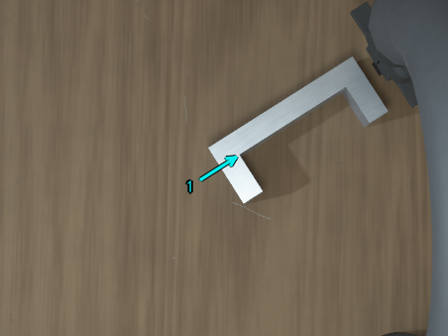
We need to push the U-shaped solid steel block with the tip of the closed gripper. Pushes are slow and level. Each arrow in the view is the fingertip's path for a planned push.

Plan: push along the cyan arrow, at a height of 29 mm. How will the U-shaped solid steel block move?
It slides along with almost no turn.
